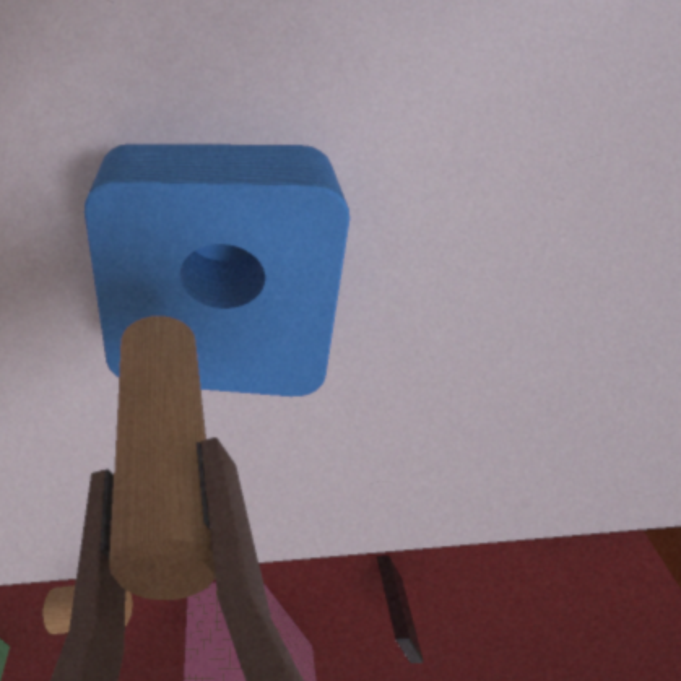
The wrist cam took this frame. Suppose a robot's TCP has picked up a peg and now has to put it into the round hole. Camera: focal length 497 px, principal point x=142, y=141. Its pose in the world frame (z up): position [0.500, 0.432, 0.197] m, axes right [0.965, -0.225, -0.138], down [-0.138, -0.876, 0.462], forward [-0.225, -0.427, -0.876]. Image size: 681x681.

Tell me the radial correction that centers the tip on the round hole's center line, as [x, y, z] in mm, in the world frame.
[19.9, 4.5, 0.0]

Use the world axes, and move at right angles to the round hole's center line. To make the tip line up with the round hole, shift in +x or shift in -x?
+x

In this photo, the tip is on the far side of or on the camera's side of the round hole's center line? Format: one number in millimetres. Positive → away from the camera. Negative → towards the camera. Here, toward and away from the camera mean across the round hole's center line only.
+9.0

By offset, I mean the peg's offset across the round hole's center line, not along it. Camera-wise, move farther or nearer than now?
Nearer

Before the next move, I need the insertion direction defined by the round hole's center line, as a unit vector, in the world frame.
[0.00, 0.00, -1.00]

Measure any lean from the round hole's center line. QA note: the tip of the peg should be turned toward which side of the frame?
Right
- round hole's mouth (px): x=222, y=277
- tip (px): x=158, y=338
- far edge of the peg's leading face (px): x=157, y=359
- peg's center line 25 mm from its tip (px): x=160, y=418
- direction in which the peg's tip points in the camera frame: [0.00, -0.46, 0.89]
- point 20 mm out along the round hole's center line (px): x=222, y=326
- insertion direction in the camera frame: [0.14, -0.46, 0.88]
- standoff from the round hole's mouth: 18.9 mm
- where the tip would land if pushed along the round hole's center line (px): x=164, y=292
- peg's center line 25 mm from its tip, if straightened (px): x=147, y=417
